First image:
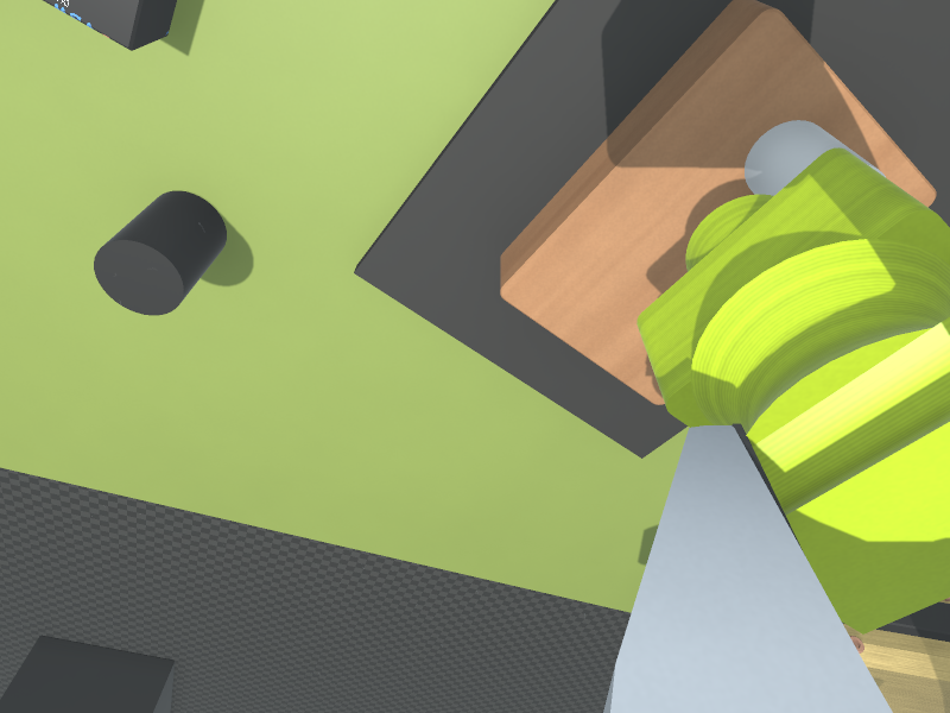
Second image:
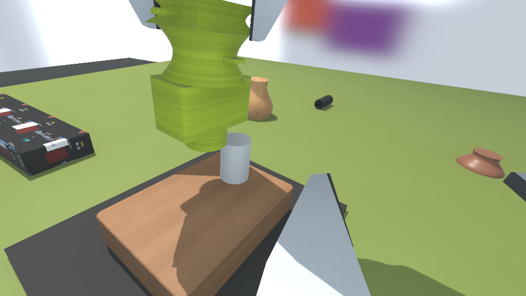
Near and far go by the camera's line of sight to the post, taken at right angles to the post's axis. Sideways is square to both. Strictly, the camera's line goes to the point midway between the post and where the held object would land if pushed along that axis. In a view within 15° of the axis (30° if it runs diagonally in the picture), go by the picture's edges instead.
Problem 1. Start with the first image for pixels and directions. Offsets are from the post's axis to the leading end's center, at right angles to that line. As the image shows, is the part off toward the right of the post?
No
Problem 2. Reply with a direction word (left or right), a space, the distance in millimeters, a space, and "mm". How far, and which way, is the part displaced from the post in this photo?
left 17.1 mm
